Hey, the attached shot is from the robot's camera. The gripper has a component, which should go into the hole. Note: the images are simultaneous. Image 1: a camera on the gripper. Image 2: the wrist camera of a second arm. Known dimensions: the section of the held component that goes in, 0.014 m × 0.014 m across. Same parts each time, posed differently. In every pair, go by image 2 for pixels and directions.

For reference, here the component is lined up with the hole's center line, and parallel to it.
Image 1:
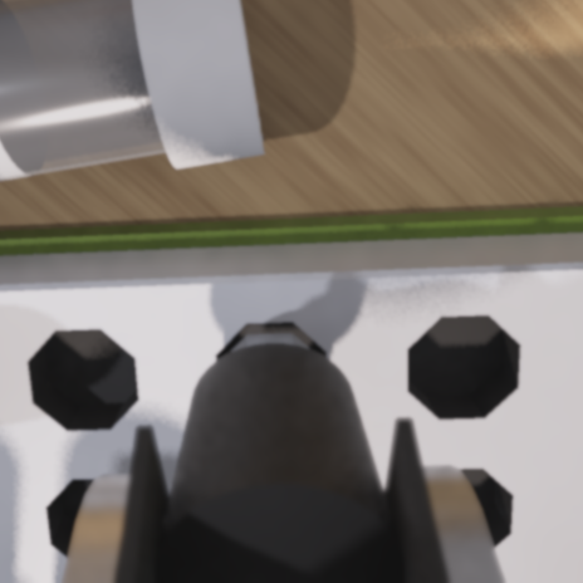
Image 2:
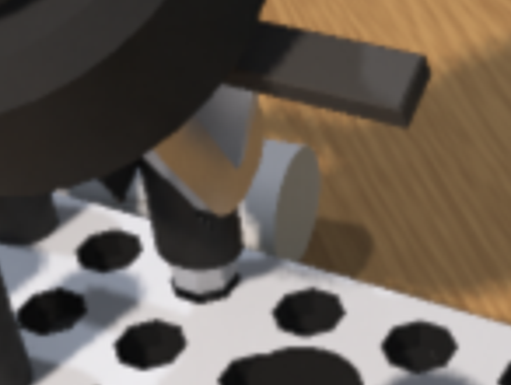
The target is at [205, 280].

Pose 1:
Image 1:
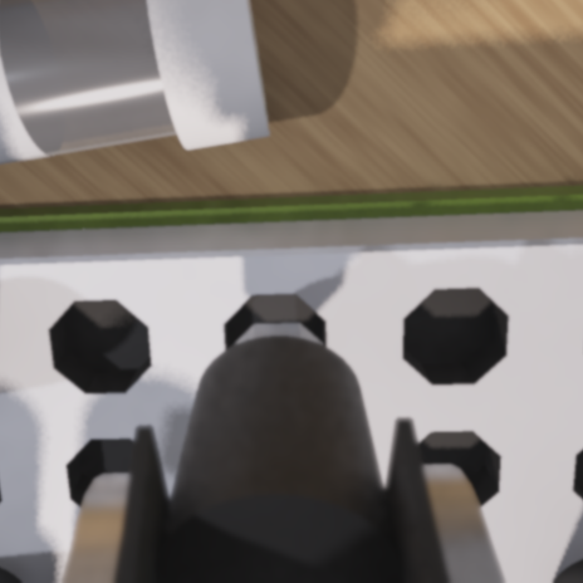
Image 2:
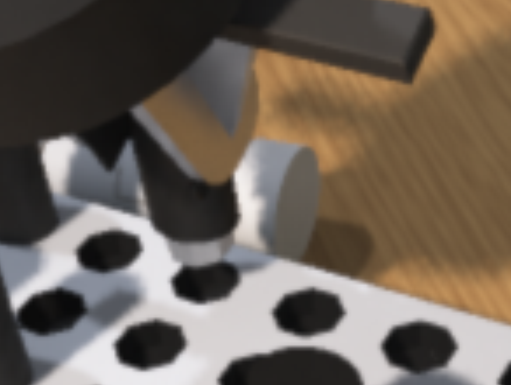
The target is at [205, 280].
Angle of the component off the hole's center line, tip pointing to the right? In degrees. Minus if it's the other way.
1.7
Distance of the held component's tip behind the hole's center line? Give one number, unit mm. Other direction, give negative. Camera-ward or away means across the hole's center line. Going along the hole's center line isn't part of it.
-0.2

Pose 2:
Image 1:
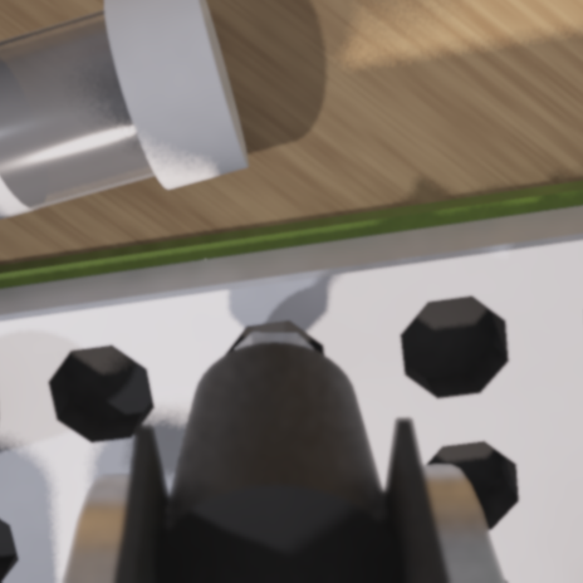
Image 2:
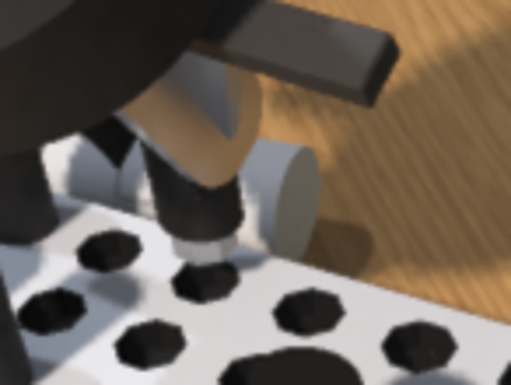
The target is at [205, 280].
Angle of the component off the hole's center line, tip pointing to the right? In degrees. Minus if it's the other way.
1.2
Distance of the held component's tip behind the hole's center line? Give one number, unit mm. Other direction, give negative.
1.8

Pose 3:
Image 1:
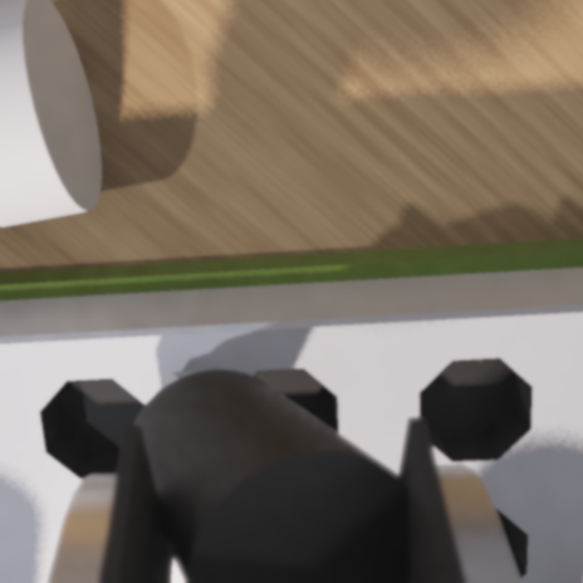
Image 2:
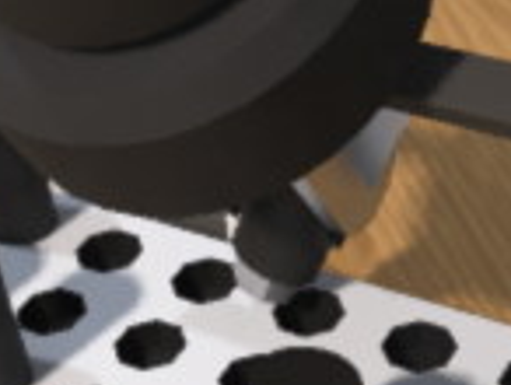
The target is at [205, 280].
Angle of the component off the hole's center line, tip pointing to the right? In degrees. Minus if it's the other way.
-21.0
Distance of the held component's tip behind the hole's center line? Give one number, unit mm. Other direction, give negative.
-6.7

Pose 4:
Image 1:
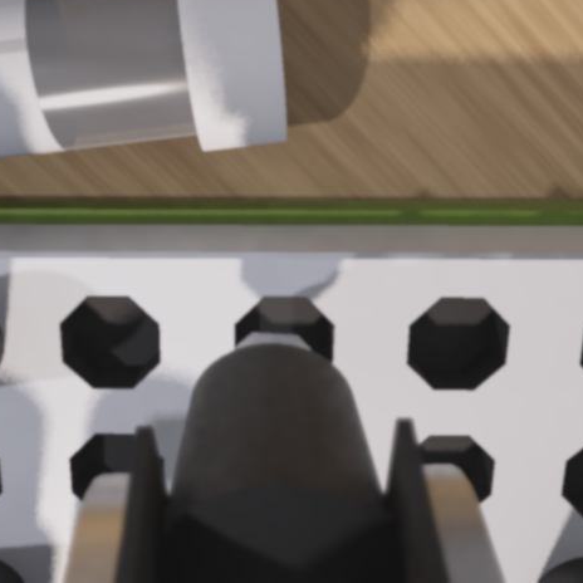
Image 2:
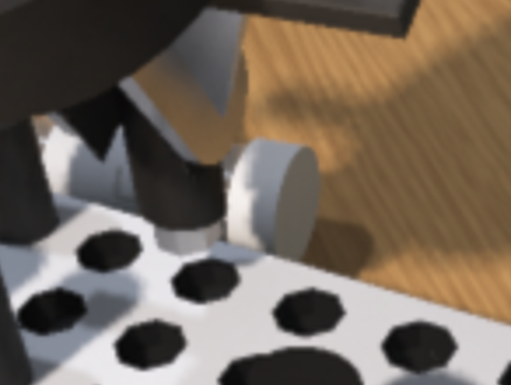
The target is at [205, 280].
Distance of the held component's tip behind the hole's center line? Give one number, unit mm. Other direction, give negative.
1.0

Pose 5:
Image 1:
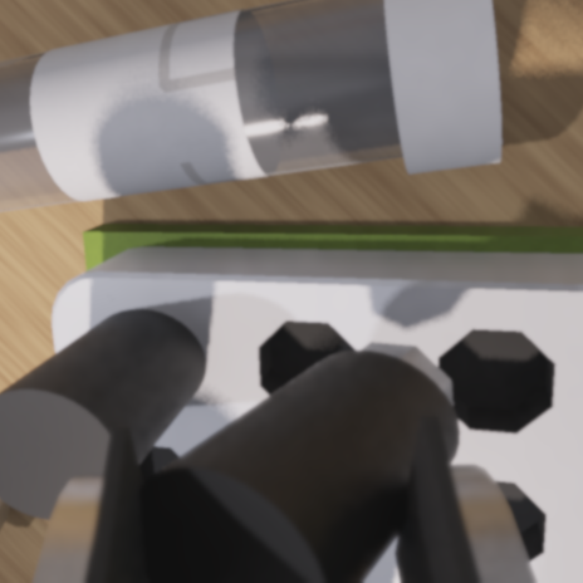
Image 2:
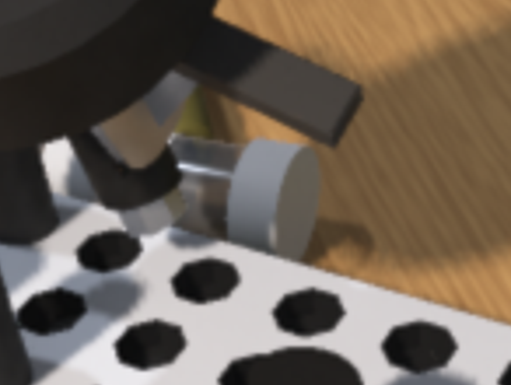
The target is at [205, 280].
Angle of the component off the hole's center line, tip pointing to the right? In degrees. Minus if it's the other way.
14.5
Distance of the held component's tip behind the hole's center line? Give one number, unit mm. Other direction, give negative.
9.3
